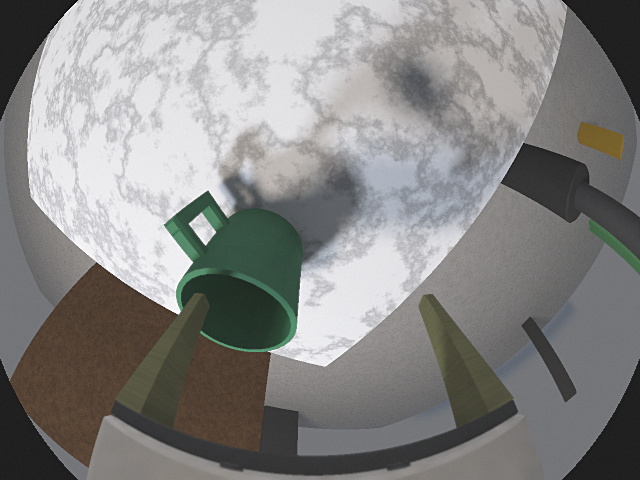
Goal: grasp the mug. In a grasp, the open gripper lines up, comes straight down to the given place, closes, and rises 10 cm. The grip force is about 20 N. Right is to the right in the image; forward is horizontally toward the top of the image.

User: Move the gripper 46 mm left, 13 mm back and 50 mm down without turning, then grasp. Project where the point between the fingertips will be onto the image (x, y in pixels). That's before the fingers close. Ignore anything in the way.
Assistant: (249, 263)

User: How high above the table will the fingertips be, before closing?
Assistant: 34 mm

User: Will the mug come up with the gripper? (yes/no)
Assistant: yes
